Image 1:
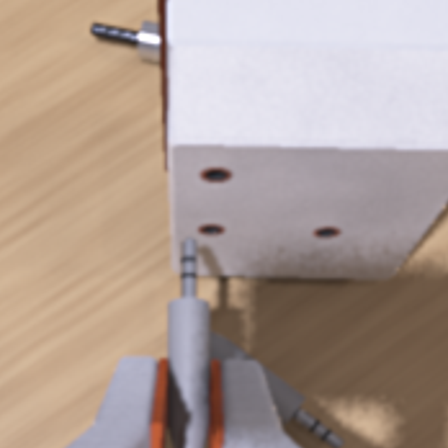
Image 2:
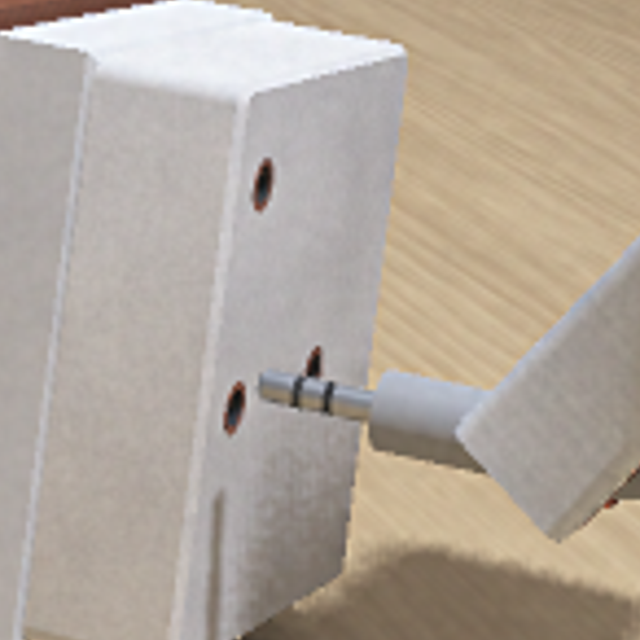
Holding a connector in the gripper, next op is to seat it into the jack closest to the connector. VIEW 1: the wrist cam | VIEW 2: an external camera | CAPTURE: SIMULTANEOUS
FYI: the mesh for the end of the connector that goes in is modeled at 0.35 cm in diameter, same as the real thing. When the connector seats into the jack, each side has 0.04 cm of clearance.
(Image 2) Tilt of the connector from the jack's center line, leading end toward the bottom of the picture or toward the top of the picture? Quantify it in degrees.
0°
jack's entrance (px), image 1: (211,229)
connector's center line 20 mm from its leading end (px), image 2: (435,421)
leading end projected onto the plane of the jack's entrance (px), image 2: (224,375)
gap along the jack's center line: 4.4 mm
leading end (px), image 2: (261,383)
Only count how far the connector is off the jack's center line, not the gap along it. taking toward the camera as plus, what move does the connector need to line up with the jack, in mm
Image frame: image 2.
-5.7 mm
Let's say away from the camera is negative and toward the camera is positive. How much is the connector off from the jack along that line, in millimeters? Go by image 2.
+5.7 mm
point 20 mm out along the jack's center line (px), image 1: (209,318)
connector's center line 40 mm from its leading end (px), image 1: (188,428)
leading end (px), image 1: (189,240)
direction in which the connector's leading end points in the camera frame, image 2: [-0.92, -0.12, 0.38]
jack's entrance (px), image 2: (234,408)
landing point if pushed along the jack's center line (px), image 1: (189,220)
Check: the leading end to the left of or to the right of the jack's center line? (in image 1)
left
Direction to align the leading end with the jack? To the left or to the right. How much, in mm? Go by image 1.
right, 4.7 mm
